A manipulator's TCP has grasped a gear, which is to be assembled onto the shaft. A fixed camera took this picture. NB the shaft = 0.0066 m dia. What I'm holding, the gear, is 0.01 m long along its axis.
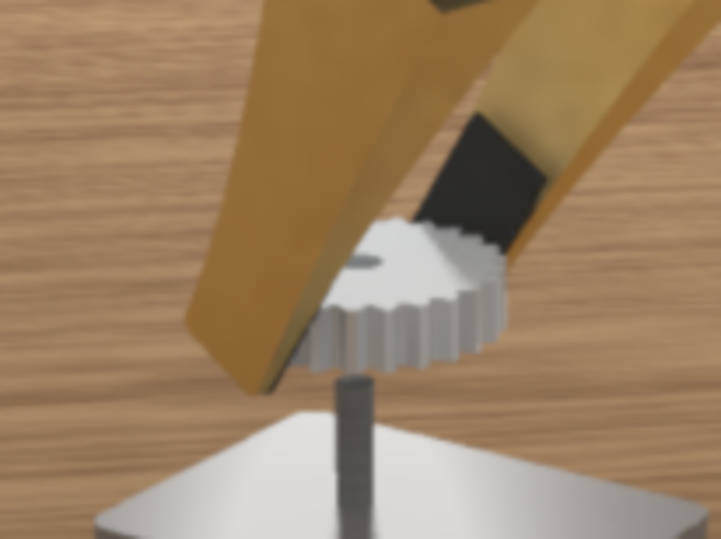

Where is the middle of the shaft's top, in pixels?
[354, 381]

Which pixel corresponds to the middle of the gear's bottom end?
[358, 322]

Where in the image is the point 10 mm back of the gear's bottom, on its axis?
[358, 264]

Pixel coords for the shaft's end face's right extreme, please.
[374, 380]

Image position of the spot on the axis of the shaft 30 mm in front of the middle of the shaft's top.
[353, 207]

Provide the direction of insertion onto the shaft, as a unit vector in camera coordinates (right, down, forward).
[-0.02, 0.97, 0.24]

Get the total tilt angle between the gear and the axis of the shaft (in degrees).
0
